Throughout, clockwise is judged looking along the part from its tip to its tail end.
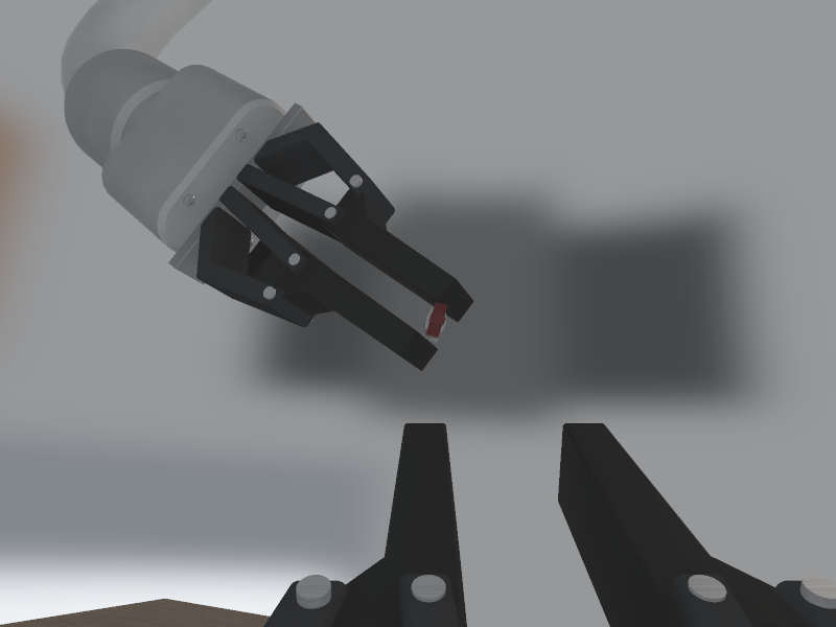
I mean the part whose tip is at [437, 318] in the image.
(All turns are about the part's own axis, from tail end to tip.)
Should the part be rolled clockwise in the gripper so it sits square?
Yes
